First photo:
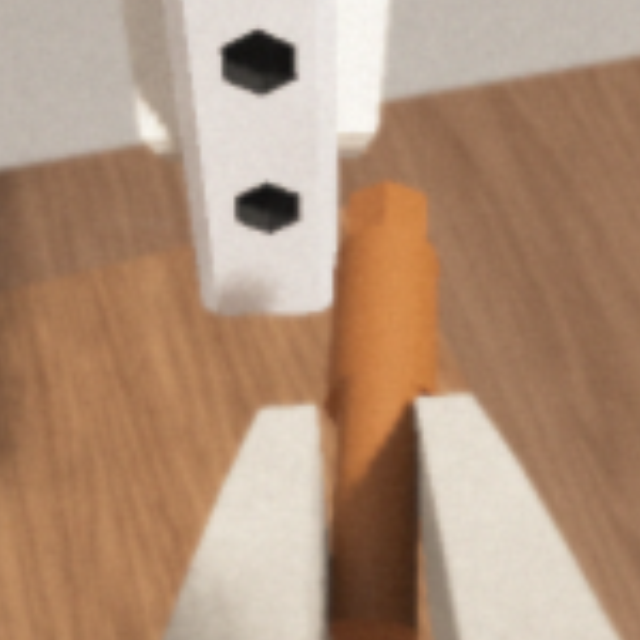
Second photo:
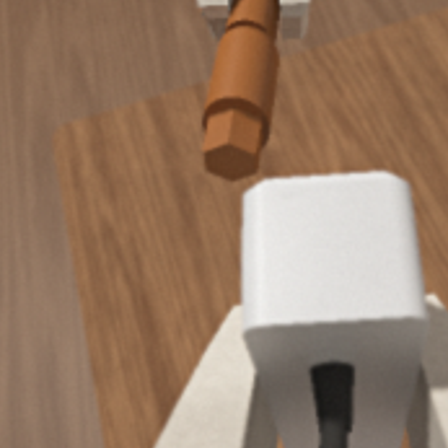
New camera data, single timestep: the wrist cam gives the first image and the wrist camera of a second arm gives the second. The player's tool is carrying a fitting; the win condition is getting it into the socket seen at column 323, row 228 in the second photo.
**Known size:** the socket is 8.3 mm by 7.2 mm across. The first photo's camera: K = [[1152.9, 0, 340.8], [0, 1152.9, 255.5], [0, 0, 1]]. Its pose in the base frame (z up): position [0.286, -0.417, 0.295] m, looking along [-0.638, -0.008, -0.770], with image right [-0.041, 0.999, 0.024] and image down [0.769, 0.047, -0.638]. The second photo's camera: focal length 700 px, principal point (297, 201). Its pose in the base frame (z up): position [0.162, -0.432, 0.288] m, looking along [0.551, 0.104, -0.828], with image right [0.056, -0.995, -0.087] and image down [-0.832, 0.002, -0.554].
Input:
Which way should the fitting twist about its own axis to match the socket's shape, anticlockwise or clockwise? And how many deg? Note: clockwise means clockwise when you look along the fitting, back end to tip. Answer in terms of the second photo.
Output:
clockwise, 4°
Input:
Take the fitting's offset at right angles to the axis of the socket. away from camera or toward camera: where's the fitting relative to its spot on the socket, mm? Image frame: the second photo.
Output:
away from camera, 6.8 mm
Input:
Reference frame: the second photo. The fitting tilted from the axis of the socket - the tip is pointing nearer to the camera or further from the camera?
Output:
nearer
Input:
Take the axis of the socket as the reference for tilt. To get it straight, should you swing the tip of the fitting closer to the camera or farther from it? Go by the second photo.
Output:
farther
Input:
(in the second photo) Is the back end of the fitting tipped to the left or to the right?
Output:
right
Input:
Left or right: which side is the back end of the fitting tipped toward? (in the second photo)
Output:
Right
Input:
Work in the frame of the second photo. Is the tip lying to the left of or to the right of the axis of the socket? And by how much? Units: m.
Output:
left, 0.0109 m
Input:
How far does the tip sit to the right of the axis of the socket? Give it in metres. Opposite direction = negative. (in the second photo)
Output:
-0.0109
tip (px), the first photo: (388, 206)
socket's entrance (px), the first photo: (259, 63)
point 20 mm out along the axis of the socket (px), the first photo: (259, 215)
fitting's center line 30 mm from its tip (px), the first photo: (377, 516)
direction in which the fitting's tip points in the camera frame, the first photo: [0.05, -0.82, 0.57]
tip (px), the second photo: (230, 163)
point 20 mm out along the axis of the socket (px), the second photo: (314, 90)
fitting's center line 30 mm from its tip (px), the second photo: (255, 18)
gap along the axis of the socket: 0.0138 m
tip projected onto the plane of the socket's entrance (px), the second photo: (228, 258)
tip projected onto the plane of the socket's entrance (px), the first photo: (378, 106)
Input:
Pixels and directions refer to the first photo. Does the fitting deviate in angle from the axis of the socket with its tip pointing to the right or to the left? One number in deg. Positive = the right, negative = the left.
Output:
6
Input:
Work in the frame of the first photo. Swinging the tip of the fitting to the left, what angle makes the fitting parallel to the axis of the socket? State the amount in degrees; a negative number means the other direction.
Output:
6
